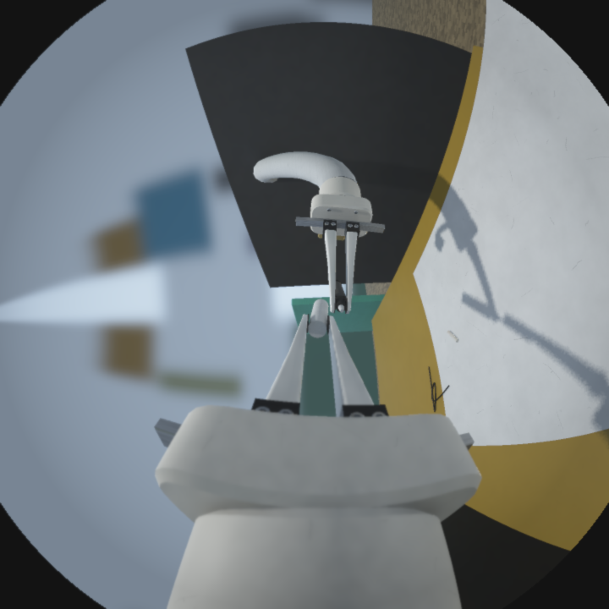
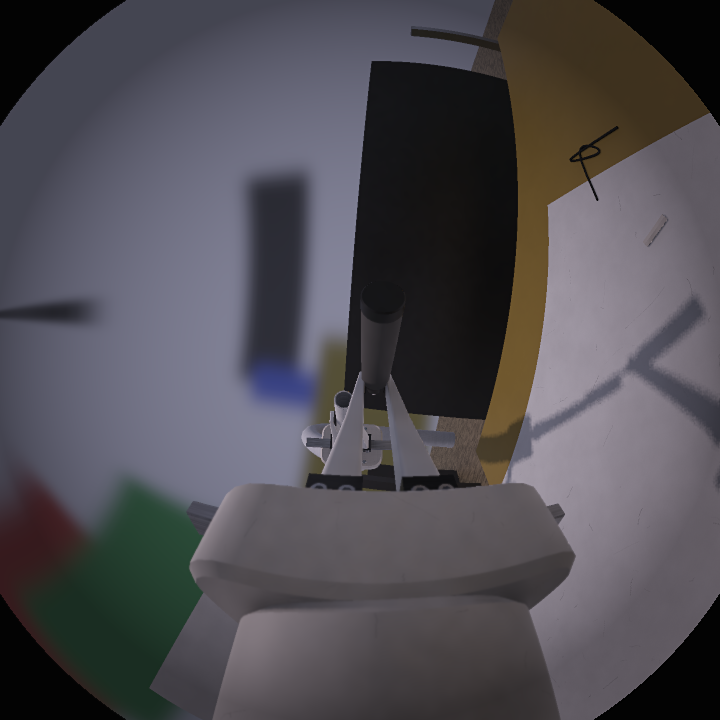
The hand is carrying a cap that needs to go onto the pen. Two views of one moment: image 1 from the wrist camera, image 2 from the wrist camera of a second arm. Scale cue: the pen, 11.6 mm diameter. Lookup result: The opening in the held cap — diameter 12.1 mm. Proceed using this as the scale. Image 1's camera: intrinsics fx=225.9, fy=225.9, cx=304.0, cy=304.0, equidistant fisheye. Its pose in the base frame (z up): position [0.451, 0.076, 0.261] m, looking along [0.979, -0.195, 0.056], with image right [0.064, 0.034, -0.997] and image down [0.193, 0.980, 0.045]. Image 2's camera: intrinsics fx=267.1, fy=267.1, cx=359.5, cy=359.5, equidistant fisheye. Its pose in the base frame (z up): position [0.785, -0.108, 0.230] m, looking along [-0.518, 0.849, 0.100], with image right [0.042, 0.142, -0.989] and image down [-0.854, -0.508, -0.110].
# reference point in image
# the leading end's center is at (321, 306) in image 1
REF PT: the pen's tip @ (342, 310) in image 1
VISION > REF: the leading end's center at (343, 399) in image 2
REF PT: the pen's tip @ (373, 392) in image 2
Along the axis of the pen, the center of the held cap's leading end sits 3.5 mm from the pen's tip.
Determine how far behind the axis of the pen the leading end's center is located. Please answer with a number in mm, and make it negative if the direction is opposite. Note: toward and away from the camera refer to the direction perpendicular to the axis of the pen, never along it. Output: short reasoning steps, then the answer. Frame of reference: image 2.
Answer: Image 2: leading end at (343, 399), pen at (373, 392)
Image 1: leading end at (321, 306), pen at (342, 310)
Let g be the gap along the axis, d the offset away from image 2's camera, and s the offset to the right in image 2
s ≈ -21.3 mm
In image 2 it looks 7.4 mm out along the axis: 0.38 g - 0.92 d - 0.14 s = 7.4
In image 1 it looks -9.5 mm out along the axis: 0.36 g + 0.86 d + 0.37 s = -9.5
Solving: g = 3.5 mm, d = -3.4 mm
Answer: -3.4
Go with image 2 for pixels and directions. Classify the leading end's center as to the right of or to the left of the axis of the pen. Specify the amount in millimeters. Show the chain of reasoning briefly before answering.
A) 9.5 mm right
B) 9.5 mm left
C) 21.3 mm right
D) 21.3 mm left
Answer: Leading end at (343, 399), pen at (373, 392)
Gap along the axis ≈ 3.5 mm
Pushed straight on, it lands at (343, 397)
Its miss has a component of 30.4 px to the left
Scale that way ≈ 1.43 px/mm
Offset = 30.4 / 1.43 = 21.3 mm
Answer: D
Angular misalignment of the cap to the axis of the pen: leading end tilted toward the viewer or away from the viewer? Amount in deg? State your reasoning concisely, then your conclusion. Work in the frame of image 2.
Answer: Leading end at (343, 399)
30 mm back along its center line: (344, 411)
If it were straight, that would be at (346, 412)
The difference has a component of 0.5 px away from the viewer
At about 1.16 px/mm, that's 0.5 / 1.16 = 0.4 mm
Its rear end leans asin(0.4 / 30) = 1° that way, so its leading end points toward the viewer
Answer: Toward, 1°
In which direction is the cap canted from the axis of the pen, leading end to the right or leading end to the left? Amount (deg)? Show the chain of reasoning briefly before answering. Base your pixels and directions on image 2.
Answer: Leading end at (343, 399)
30 mm back along its center line: (344, 411)
If it were straight, that would be at (346, 412)
The difference has a component of 2.0 px to the left
At about 1.23 px/mm, that's 2.0 / 1.23 = 1.6 mm
Its rear end leans asin(1.6 / 30) = 3° that way, so its leading end points to the right
Answer: Right, 3°
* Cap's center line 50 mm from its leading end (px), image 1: (317, 328)
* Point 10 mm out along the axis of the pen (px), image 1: (342, 314)
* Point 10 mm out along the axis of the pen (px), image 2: (373, 397)
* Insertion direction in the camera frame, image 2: [-0.01, -0.48, -0.88]
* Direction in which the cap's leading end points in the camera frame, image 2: [0.05, -0.47, -0.88]
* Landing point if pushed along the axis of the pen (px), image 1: (321, 304)
